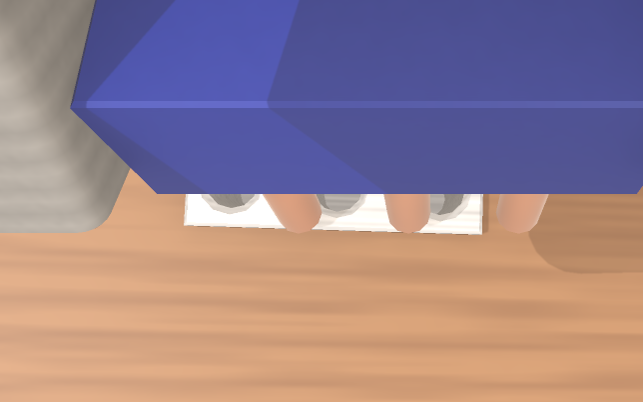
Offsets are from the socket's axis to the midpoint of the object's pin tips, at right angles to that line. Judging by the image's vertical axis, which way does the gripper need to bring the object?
Up
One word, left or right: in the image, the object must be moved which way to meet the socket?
left
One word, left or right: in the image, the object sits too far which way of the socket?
right
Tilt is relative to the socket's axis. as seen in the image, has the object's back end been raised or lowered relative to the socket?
it's been raised.
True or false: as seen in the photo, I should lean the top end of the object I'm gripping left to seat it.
False
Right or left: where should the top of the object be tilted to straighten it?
right
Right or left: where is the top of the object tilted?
left
